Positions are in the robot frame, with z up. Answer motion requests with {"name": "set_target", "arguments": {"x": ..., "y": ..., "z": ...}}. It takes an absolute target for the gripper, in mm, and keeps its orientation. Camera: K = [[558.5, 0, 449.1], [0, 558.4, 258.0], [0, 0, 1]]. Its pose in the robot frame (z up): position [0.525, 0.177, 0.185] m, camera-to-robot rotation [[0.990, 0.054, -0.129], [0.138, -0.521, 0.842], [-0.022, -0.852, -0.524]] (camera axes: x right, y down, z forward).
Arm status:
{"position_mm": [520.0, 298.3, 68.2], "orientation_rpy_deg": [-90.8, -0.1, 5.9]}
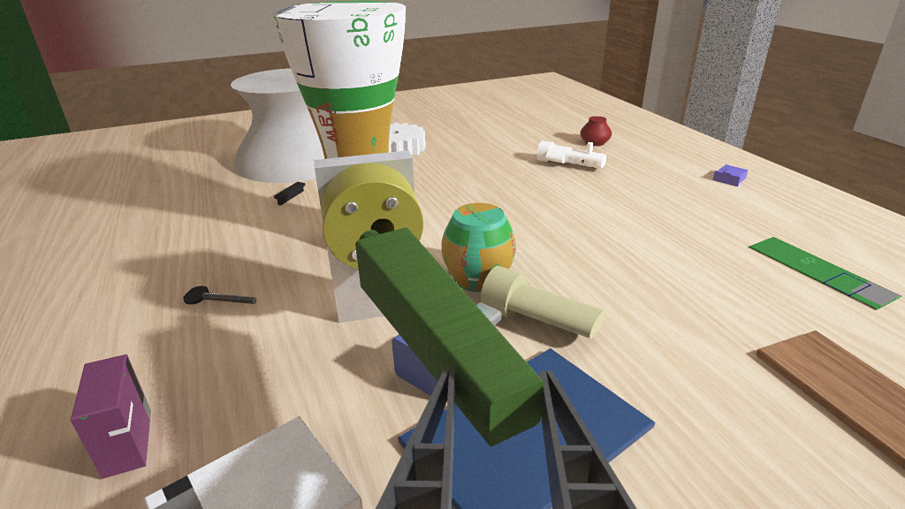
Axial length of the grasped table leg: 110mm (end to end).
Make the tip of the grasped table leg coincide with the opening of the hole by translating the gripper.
{"name": "set_target", "arguments": {"x": 521.7, "y": 314.0, "z": 64.9}}
